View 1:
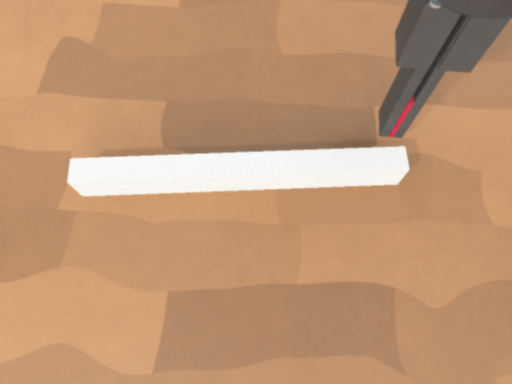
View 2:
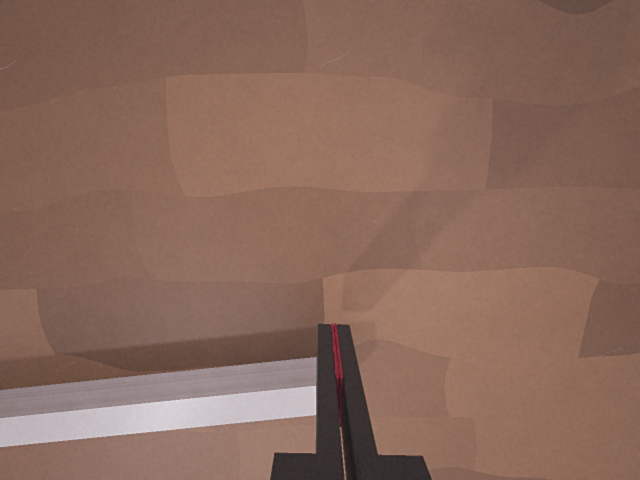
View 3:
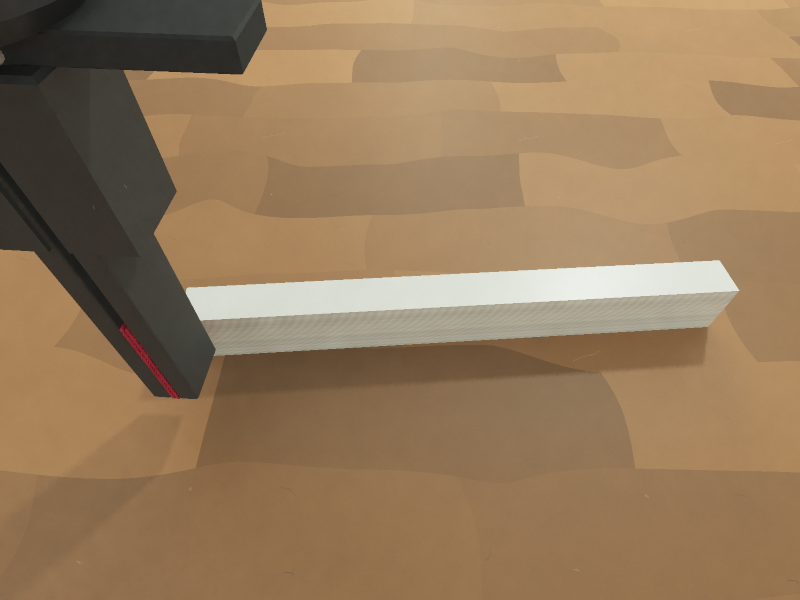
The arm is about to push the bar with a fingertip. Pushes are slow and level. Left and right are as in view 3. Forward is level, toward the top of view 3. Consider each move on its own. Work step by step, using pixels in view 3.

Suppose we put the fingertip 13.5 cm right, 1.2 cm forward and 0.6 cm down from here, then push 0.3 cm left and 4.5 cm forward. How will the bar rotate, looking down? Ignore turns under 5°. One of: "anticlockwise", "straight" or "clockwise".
Center of mass: (460, 308)
Path: (545, 353) to (519, 268)
Looking along the push, its line passes 2.9 cm right of the center of mass.
Pushing on the right turns it counterclockwise.
Answer: anticlockwise

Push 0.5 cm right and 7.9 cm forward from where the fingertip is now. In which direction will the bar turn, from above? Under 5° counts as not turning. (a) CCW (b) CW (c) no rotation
Center of mass: (460, 308)
Path: (186, 372) to (244, 223)
Looking along the push, its line passes 10.1 cm left of the center of mass.
Pushing on the left turns it clockwise.
Answer: b

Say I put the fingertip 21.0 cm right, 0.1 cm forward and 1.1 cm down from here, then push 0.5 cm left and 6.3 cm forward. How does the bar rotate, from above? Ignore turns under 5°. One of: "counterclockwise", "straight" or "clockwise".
Center of mass: (460, 308)
Path: (742, 386) to (673, 265)
Looking along the push, its line passes 10.4 cm right of the center of mass.
Pushing on the right turns it counterclockwise.
Answer: counterclockwise

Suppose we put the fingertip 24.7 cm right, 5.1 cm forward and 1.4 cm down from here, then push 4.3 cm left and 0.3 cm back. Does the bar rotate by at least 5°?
Center of mass: (460, 308)
Path: (773, 291) to (680, 297)
Looking along the push, its line passes 0.4 cm right of the center of mass.
That leaves almost no lever to turn it.
Answer: No.

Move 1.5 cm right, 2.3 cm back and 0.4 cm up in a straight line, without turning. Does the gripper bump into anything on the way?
Path of the gripper's tip: (186, 372) to (207, 428)
Height above the table: 2.1 cm to 2.5 cm
Nothing is in the way.
Answer: No

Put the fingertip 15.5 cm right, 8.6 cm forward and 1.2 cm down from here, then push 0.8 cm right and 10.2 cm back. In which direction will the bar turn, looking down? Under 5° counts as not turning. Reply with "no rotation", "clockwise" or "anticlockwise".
Center of mass: (460, 308)
Path: (556, 234) to (633, 430)
Looking along the push, its line passes 5.6 cm left of the center of mass.
Pushing on the left turns it clockwise.
Answer: clockwise

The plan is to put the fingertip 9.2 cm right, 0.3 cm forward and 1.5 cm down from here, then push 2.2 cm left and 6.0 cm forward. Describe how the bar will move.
Center of mass: (460, 308)
Path: (437, 385) to (385, 270)
Looking along the push, its line passes 2.1 cm left of the center of mass.
Pushing on the left turns it clockwise.
Answer: It slides, and turns clockwise by about 20° (seen from above).

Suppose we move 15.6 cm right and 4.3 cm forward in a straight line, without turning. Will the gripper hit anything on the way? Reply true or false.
Path of the gripper's tip: (186, 372) to (585, 285)
Height above the table: 2.1 cm to 2.1 cm
After 4.5 cm, a finger hits the bar at (296, 320).
Answer: true
